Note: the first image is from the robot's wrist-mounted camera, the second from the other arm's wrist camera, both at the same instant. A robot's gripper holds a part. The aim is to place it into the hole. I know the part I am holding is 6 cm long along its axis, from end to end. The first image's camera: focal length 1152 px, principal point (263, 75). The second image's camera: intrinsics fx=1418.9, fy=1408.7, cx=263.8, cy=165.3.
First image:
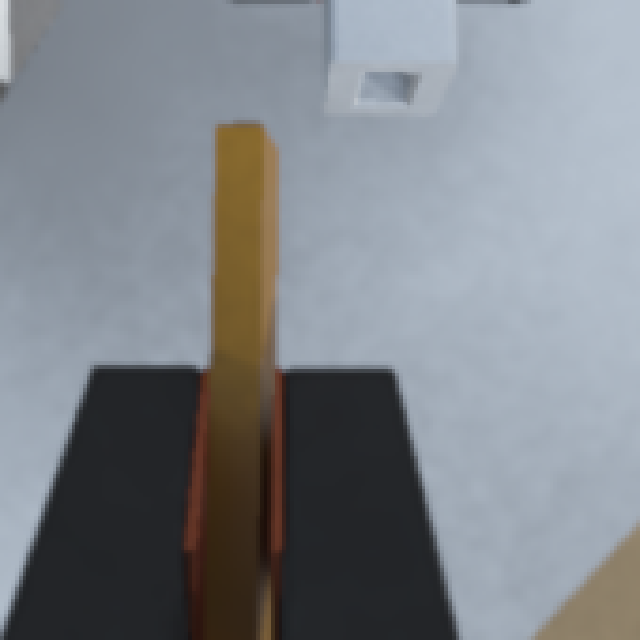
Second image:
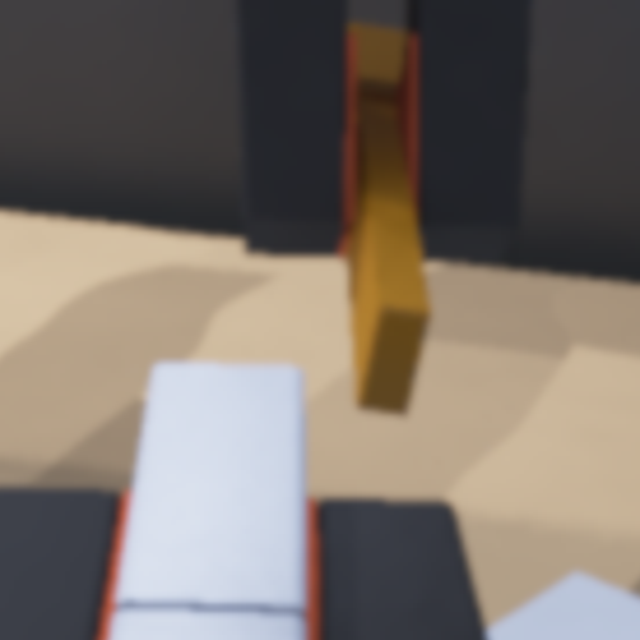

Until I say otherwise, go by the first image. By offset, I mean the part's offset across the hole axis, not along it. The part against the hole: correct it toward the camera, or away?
away
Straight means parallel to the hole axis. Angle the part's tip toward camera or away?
away
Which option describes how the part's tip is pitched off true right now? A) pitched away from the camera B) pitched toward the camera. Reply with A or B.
B
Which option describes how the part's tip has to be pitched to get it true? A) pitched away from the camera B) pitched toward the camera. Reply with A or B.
A
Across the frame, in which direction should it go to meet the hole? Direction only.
right
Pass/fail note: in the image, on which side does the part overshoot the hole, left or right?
Left
